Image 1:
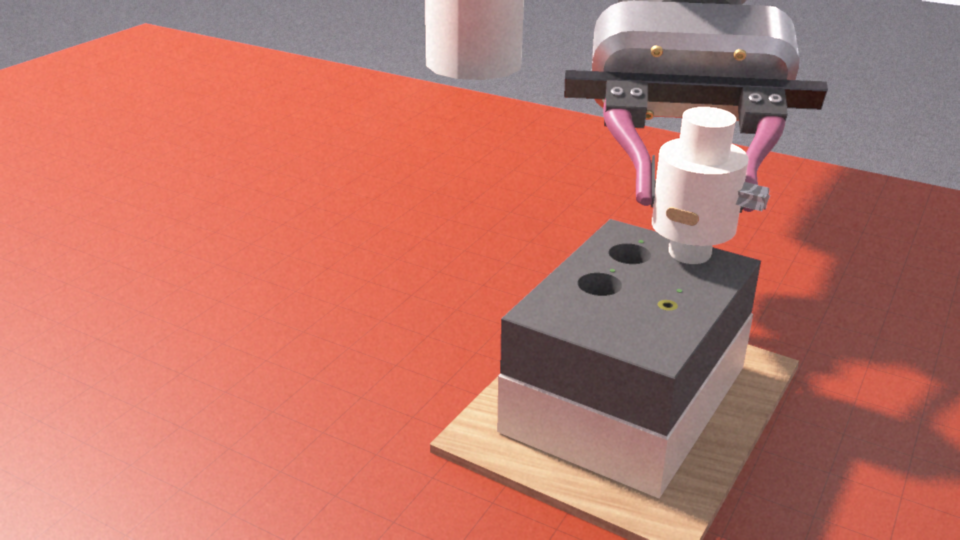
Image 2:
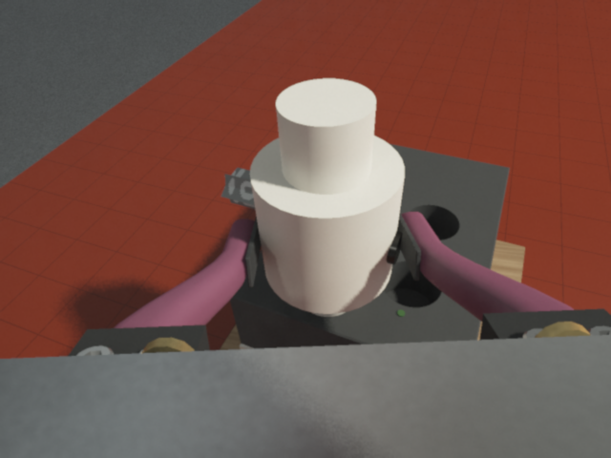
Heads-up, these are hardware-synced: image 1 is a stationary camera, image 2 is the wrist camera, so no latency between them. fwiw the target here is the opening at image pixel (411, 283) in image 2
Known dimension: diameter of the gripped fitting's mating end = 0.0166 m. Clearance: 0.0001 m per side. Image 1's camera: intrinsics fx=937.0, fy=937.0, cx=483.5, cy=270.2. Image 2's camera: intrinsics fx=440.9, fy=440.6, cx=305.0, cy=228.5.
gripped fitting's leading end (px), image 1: [689, 253]
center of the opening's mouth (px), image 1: [629, 253]
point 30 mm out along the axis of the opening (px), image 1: [636, 185]
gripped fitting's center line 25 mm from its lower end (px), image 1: [697, 197]
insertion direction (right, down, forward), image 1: [-0.01, 0.86, 0.51]
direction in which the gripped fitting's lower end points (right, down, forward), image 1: [-0.01, 0.85, 0.52]
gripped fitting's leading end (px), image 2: [328, 293]
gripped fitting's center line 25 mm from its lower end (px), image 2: [327, 228]
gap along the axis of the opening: 0.2 mm
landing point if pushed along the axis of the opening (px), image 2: [328, 293]
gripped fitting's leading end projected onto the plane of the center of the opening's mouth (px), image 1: [689, 254]

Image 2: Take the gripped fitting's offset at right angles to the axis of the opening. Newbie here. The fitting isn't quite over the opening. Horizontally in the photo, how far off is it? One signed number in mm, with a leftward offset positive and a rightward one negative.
+22.7 mm

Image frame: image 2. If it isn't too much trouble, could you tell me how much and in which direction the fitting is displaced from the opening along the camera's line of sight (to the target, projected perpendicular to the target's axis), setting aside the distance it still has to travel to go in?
7.3 mm toward the camera
